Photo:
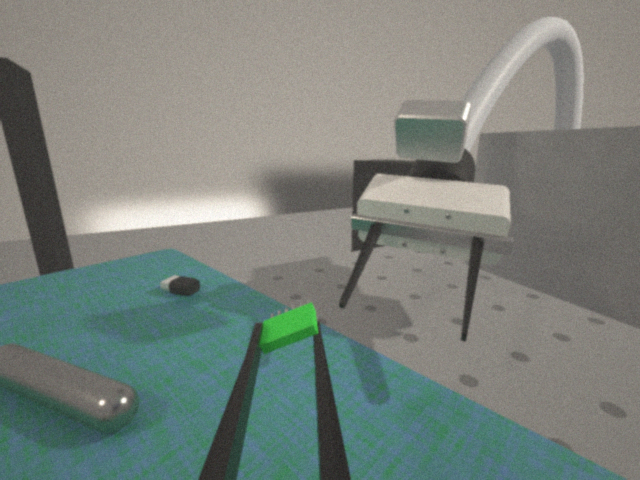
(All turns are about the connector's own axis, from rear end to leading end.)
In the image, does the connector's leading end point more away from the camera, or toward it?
Away
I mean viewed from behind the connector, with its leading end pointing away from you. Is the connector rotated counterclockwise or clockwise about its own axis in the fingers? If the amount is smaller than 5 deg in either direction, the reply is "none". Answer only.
Counterclockwise
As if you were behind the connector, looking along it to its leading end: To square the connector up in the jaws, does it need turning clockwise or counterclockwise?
Clockwise
